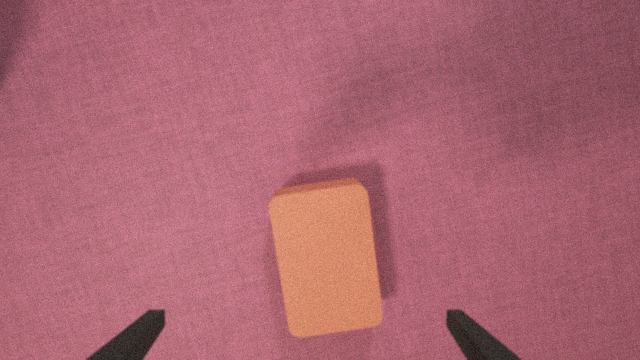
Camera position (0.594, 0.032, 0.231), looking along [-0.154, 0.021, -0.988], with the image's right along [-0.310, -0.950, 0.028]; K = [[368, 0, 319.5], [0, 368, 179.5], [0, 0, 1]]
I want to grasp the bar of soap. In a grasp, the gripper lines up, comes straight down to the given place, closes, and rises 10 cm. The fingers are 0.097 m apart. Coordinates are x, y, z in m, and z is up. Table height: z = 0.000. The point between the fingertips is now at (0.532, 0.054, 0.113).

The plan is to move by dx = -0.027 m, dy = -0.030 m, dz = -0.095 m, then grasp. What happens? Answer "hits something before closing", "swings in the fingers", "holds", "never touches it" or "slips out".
hits something before closing

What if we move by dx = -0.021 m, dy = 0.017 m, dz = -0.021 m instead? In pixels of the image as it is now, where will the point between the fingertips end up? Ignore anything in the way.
(284, 346)

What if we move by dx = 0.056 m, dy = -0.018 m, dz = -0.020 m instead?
(306, 142)

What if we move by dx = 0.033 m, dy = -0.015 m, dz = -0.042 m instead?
(317, 190)

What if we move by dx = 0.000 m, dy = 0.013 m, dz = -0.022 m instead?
(277, 298)
